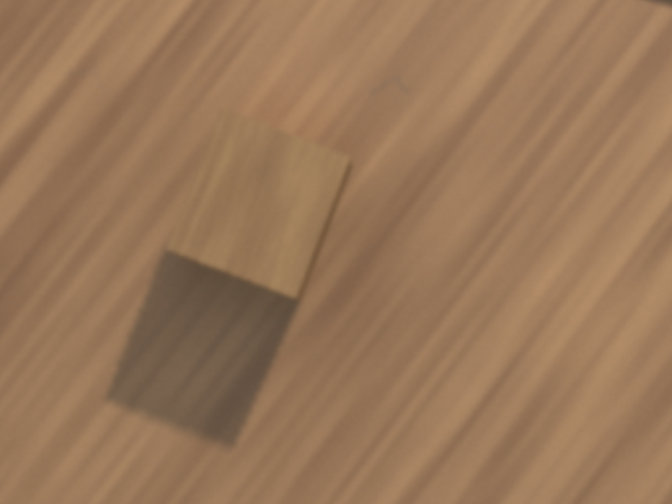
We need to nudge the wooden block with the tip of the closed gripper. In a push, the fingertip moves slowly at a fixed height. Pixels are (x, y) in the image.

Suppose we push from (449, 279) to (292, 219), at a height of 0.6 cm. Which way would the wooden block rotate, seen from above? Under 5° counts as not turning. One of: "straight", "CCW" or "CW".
straight
